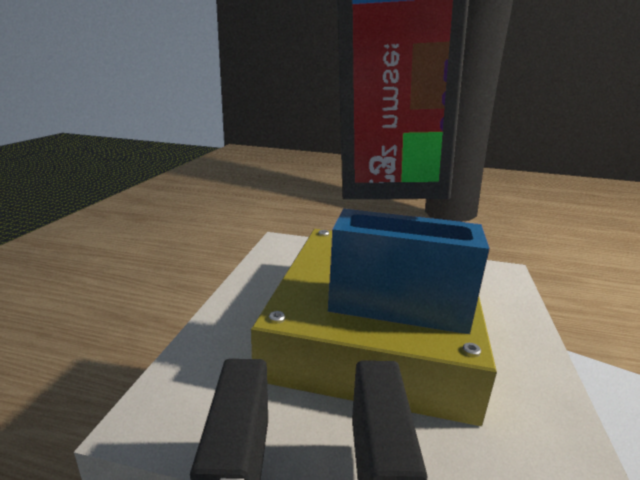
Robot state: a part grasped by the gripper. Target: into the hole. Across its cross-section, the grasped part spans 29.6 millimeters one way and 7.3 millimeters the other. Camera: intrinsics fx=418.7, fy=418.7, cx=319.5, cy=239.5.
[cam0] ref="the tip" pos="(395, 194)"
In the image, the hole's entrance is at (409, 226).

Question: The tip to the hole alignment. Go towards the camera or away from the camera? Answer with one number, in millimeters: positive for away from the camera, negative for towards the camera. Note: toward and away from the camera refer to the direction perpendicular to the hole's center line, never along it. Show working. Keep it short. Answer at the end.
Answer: Tip at (395, 194), hole at (409, 226)
Gap along the axis ≈ 5.4 mm
Pushed straight in, it lands at (392, 212)
Its miss has a component of 11.7 px away from the camera
Scale that way ≈ 1.27 px/mm
Offset = 11.7 / 1.27 = 9.2 mm
Answer: -9.2
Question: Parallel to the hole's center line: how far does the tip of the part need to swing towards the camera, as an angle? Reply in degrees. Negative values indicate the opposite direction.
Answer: +3
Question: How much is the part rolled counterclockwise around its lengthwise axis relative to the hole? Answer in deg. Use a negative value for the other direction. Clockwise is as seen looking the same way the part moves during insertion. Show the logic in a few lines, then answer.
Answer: Across its tip, its midline runs from (342, 195) to (448, 194)
Matched to the hole, that would run from (343, 193) to (449, 196)
So it's rolled about 6° counterclockwise
Answer: +6
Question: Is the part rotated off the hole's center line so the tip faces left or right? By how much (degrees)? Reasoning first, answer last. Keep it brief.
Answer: Tip at (395, 194)
30 mm back along its center line: (398, 82)
If it were straight, that would be at (408, 82)
The difference has a component of 9.6 px left
At about 4.0 px/mm, that's 9.6 / 4.0 = 2.4 mm
Its back end leans asin(2.4 / 30) = 5° that way, so its tip points right
Answer: right, 5°
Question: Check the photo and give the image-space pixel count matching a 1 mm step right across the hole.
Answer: 3.8
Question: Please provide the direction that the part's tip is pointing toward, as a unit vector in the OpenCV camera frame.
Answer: [0.05, 0.90, 0.44]
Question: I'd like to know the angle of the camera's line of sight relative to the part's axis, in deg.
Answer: 70°
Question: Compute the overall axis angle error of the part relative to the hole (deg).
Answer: 5°
